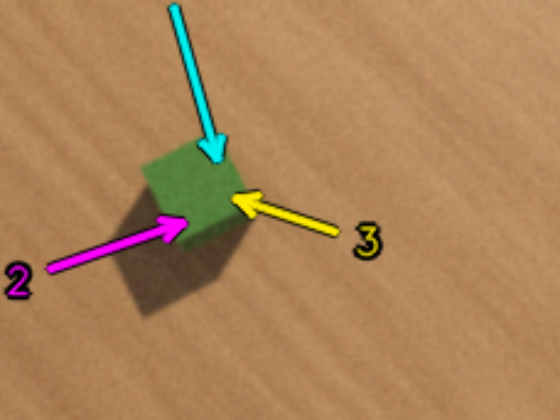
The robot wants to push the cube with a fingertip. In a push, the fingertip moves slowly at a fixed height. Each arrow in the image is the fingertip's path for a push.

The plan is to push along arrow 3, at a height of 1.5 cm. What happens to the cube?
It slides along with almost no turn.
